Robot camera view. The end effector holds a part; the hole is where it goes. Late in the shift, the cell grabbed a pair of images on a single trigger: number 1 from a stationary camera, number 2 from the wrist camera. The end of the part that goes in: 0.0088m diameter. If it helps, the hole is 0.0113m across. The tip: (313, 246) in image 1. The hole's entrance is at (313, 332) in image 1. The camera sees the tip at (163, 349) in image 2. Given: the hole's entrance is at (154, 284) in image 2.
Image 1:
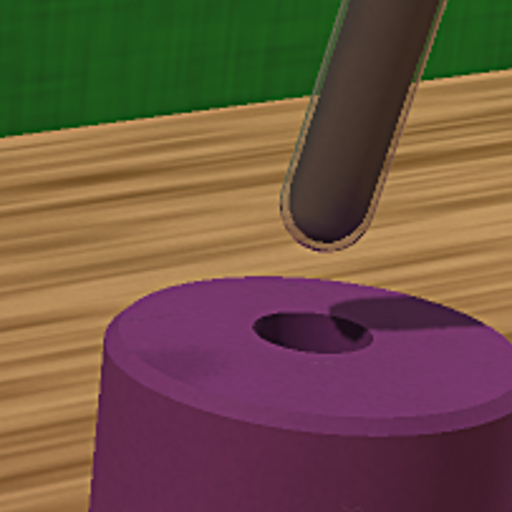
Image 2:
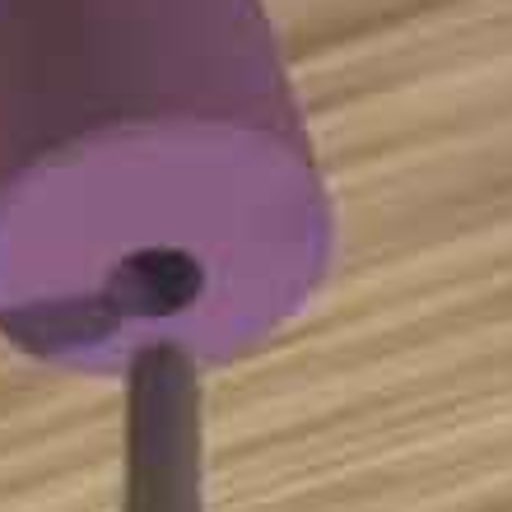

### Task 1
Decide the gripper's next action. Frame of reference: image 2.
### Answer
Tilt the part's rear end 7.5° right and 9.0° to the far side, pivoting on its tip. Shift the part 2.6 mm to the near side. Then slide it straight in.
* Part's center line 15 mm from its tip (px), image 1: (362, 97)
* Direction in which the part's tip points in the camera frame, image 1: [-0.27, 0.81, 0.52]
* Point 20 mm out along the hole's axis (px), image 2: (182, 421)
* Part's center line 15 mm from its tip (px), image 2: (162, 444)
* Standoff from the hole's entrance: 7.5 mm
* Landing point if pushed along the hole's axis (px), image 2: (153, 300)
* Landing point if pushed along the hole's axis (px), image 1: (304, 322)

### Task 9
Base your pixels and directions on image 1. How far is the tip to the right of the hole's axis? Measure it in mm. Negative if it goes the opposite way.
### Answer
-0.9

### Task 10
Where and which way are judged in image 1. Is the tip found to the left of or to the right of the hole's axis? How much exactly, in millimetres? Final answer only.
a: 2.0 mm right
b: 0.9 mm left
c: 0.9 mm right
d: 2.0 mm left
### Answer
b
